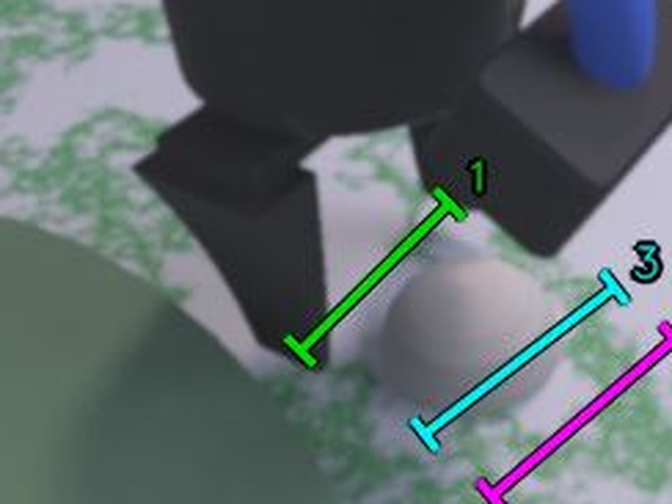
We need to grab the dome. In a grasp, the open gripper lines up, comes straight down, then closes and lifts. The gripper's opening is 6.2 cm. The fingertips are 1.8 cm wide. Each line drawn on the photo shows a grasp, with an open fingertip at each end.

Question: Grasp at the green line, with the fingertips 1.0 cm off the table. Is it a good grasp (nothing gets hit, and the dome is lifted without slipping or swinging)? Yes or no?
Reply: No
